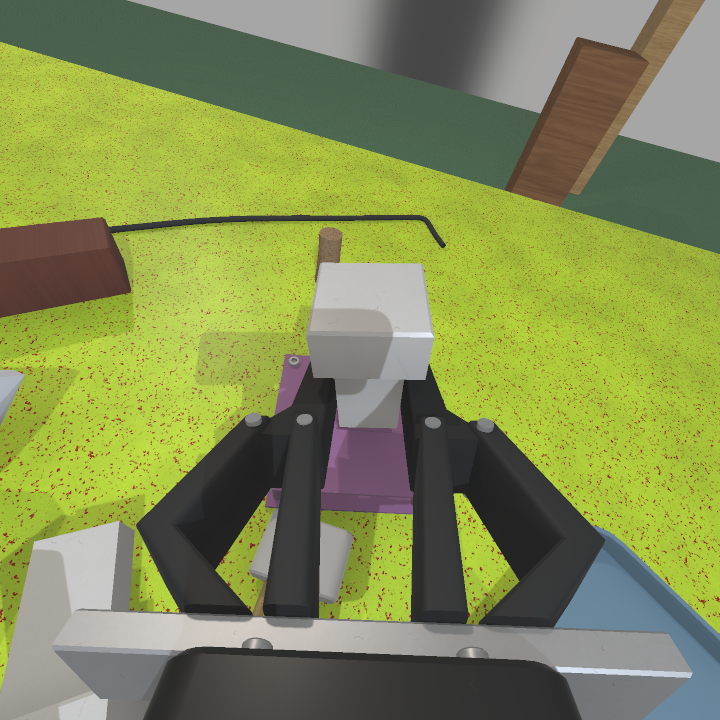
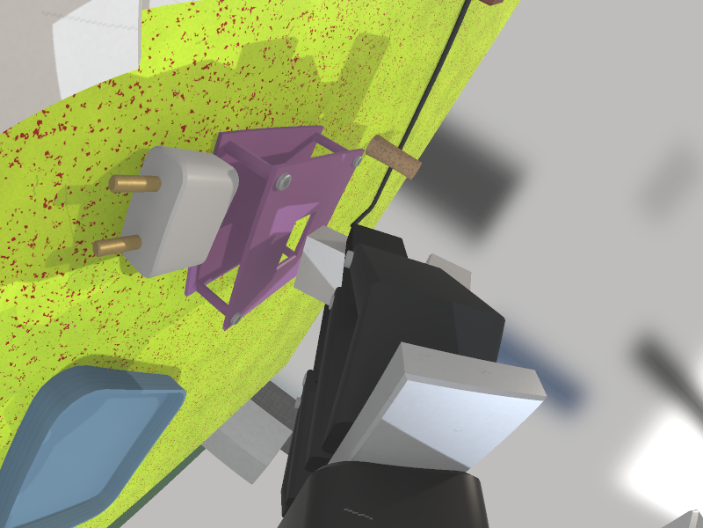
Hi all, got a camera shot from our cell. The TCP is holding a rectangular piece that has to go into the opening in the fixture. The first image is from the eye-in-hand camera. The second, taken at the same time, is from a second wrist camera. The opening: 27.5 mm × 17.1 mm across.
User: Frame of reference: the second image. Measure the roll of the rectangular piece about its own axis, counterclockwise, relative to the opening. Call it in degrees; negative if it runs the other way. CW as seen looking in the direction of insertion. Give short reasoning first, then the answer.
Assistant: Across its tip, its midline runs from (301, 279) to (315, 230)
Matched to the opening, that would run from (302, 279) to (315, 230)
So it's rolled about 2° clockwise
Answer: -2
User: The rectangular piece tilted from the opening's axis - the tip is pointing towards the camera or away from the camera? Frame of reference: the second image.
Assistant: away
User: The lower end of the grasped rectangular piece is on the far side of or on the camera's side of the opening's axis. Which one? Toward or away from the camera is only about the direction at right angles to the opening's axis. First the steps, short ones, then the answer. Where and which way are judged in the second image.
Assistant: The second image: tip at (308, 256), opening at (296, 240)
The first image: tip at (368, 412), opening at (365, 414)
Let g be the gap along the axis, d the offset away from the second image's camera, and s the offset downward in the second image
s ≈ 2.6 mm
In the second image it looks 8.6 mm out along the axis: 0.95 g + 0.3 d = 8.6
In the first image it looks 1.4 mm out along the axis: 0.51 g + 0.81 d - 0.28 s = 1.4
Solving: g = 10.3 mm, d = -3.8 mm
Answer: camera's side
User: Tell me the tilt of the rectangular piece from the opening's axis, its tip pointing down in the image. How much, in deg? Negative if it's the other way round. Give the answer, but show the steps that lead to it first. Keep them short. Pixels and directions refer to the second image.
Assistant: Tip at (308, 256)
10 mm back along its center line: (327, 265)
If it were straight, that would be at (325, 268)
The difference has a component of 3.5 px up in the image
At about 2.23 px/mm, that's 3.5 / 2.23 = 1.6 mm
Its rear end leans asin(1.6 / 10) = 9° that way, so its tip points down in the image
Answer: +9
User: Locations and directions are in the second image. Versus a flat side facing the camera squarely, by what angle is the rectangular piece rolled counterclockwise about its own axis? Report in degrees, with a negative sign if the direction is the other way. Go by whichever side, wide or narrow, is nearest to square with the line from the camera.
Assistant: +31
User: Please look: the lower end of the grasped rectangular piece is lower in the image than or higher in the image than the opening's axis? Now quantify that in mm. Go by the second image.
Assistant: lower, 2.6 mm
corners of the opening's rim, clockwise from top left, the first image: (339, 398), (390, 402), (392, 431), (337, 427)
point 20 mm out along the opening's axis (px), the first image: (372, 393)
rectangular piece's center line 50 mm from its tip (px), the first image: (369, 339)
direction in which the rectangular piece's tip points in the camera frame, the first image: [0.01, 0.66, 0.75]
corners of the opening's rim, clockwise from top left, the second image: (296, 222), (315, 212), (296, 256), (277, 268)
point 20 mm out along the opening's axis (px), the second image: (330, 264)
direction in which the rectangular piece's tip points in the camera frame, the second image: [-0.89, -0.42, 0.17]
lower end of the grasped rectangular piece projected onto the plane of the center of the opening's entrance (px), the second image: (291, 243)
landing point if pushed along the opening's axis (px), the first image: (365, 422)
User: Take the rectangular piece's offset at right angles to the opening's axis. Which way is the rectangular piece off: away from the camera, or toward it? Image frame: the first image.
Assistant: toward
